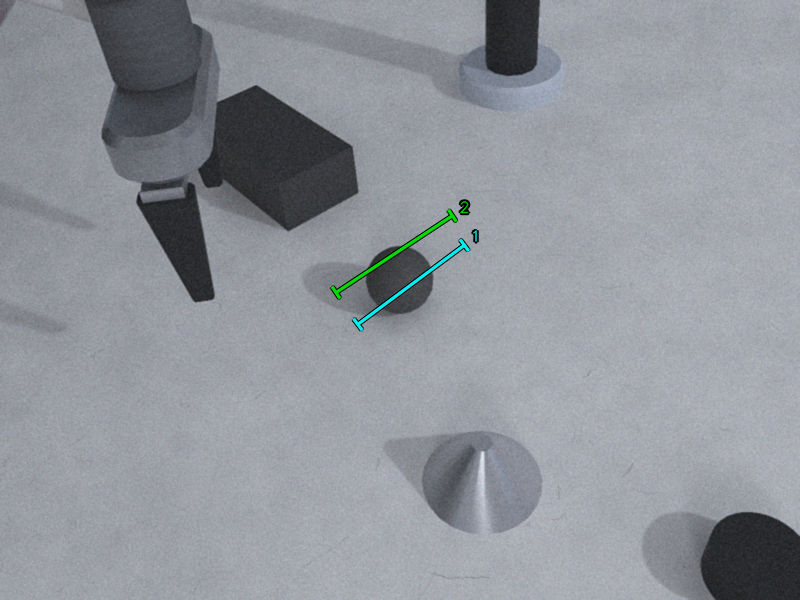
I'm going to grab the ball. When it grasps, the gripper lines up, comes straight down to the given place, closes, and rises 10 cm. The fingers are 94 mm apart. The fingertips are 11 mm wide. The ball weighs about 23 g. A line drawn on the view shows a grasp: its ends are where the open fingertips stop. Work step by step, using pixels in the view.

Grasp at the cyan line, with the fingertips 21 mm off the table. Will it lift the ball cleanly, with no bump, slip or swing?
Open fingertips: [357, 324] and [464, 245]
Way in: clear.
The fingers overlap it by 21 mm from their tips.
Width at the pads: 40 mm
Once gripped, the pads press on it about 15° from head-on.
Weight: about 23 g
Center of mass: [399, 279], 8 mm horizontally from the middle of where it's gripped
The pads can hold that.
Answer: Yes
